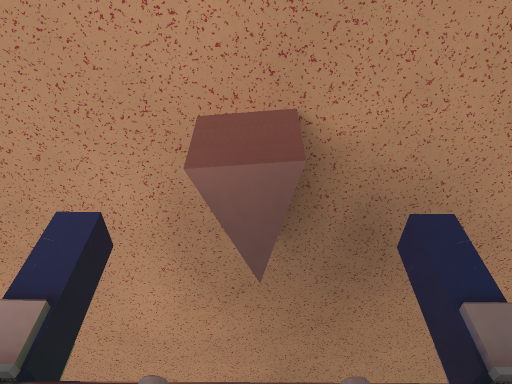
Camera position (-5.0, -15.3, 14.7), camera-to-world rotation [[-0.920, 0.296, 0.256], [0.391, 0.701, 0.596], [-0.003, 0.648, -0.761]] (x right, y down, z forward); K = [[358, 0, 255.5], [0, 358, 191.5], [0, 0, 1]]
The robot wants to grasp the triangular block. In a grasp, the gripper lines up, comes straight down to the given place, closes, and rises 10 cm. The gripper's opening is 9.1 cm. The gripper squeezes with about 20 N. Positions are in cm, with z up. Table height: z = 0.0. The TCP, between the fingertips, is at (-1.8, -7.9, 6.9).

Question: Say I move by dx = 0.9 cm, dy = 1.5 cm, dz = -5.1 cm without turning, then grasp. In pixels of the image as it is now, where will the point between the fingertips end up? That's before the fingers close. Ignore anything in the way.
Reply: (250, 172)

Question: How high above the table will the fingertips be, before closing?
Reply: 1.8 cm

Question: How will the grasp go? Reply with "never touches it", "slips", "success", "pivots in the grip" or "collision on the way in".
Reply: success

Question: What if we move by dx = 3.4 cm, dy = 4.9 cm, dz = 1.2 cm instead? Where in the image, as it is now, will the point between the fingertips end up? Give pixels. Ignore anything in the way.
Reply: (224, 352)

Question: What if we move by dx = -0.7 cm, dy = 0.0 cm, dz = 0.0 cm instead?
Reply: (275, 221)
